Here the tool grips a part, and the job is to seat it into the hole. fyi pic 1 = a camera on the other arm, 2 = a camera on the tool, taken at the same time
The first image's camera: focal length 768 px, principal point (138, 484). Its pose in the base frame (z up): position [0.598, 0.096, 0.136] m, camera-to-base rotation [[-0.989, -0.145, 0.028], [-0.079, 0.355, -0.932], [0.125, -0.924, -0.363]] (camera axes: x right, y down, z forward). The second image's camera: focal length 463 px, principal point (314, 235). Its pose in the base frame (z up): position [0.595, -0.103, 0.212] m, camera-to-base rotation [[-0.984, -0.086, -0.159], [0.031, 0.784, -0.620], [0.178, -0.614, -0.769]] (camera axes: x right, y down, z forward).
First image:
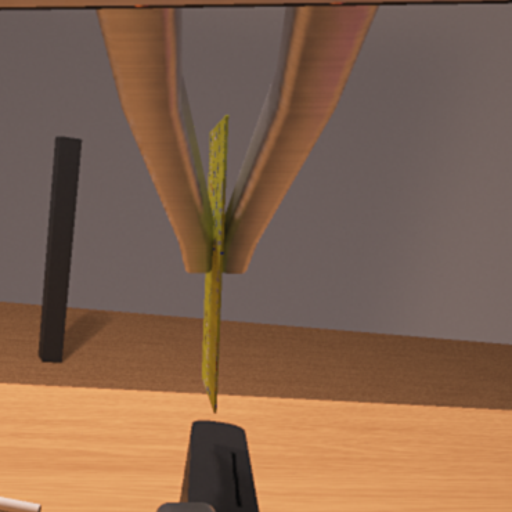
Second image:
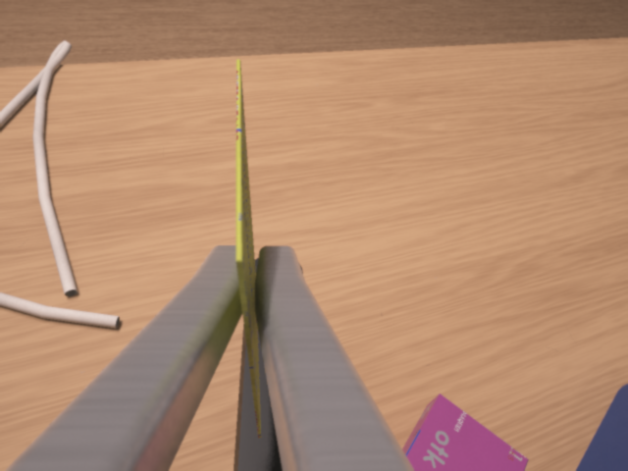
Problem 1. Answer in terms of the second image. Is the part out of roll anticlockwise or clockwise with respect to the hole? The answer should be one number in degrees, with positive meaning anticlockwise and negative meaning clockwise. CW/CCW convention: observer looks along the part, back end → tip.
4
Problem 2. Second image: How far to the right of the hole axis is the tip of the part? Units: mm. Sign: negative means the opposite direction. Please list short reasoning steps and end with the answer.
Tip at (257, 350), hole at (288, 408)
Gap along the axis ≈ 25.4 mm
Pushed straight in, it lands at (251, 380)
Its miss has a component of 43.6 px to the left
Scale that way ≈ 2.77 px/mm
Offset = 43.6 / 2.77 = 15.7 mm
Answer: -15.7
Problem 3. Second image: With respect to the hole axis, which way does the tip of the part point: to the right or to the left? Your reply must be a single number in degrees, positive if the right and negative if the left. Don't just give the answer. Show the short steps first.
Tip at (257, 350)
50 mm back along its center line: (249, 258)
If it were straight, that would be at (274, 262)
The difference has a component of 25.5 px to the left
At about 4.17 px/mm, that's 25.5 / 4.17 = 6.1 mm
Its back end leans asin(6.1 / 50) = 7° that way, so its tip points to the right
Answer: 7
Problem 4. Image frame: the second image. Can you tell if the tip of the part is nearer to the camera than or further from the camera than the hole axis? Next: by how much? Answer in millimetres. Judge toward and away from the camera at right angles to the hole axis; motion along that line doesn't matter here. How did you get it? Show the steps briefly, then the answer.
The second image: tip at (257, 350), hole at (288, 408)
The first image: tip at (208, 394), hole at (236, 476)
Let g be the gap along the axis, d the offset away from the second image's camera, and s the offset to the right in the second image
s ≈ -15.7 mm
In the second image it looks 12.0 mm out along the axis: 0.33 g + 0.93 d + 0.13 s = 12.0
In the first image it looks 26.7 mm out along the axis: 0.94 g + 0.33 d - 0.05 s = 26.7
Solving: g = 25.4 mm, d = 6.1 mm
Answer: further, 6.1 mm
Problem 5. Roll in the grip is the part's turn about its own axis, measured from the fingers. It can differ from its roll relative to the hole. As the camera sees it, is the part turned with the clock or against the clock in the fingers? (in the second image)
against
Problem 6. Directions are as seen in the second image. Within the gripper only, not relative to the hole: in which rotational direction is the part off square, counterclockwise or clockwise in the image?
Counterclockwise
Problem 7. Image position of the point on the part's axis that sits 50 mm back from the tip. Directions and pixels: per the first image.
(214, 244)
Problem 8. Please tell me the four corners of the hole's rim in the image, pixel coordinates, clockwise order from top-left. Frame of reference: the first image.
(231, 453), (235, 453), (241, 505), (237, 505)
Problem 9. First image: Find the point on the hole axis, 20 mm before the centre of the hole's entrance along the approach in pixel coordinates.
(246, 422)
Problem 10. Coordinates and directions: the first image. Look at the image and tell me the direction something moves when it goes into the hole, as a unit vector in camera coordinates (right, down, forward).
[-0.13, 0.92, 0.36]
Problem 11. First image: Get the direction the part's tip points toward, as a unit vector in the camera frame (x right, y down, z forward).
[0.00, 0.94, 0.34]
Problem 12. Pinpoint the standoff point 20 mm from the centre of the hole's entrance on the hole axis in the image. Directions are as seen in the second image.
(296, 387)
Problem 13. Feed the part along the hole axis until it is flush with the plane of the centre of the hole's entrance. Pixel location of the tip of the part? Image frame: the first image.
(197, 462)
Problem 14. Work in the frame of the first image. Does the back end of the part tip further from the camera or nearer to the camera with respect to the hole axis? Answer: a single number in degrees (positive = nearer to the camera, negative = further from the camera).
0
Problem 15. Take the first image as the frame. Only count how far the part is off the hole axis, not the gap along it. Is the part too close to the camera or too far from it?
Too far
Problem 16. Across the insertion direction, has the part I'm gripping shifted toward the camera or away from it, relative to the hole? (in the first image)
It has shifted away from the camera.
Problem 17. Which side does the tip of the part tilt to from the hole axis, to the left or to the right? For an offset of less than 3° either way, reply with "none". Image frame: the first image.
right
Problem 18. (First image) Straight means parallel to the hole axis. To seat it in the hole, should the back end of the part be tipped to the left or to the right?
right
